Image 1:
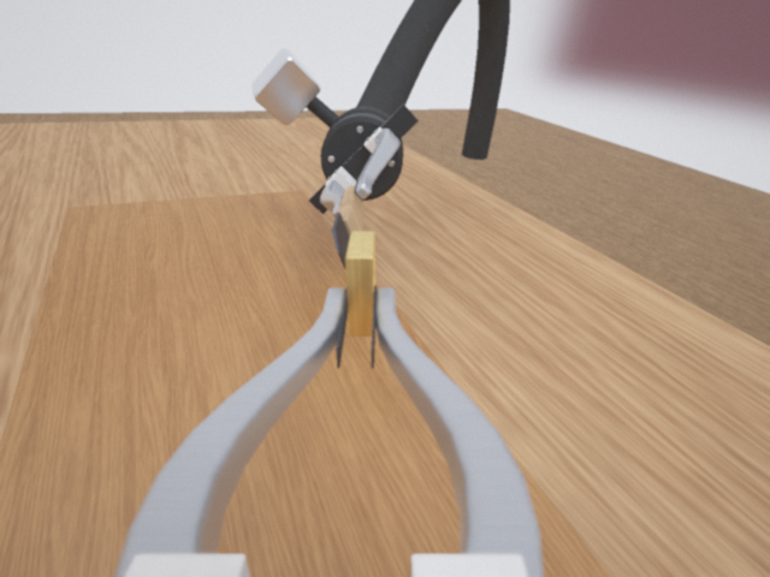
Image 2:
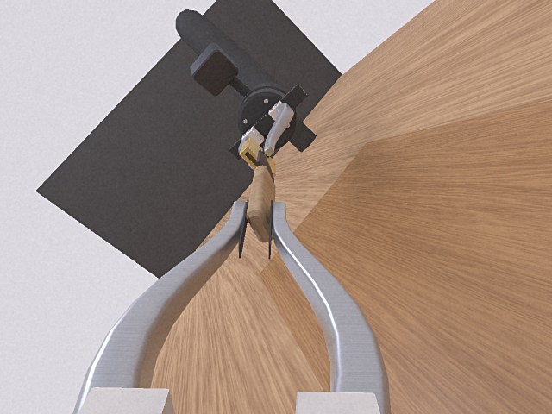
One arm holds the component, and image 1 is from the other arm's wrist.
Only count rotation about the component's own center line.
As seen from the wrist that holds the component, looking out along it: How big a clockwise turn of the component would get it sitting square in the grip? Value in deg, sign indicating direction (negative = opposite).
24
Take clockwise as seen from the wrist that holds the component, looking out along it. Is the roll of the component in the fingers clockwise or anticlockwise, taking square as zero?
anticlockwise
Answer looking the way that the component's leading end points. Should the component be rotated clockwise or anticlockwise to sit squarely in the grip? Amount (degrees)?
24 degrees clockwise
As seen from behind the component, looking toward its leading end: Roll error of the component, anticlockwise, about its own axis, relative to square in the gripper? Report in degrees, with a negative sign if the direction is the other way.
24
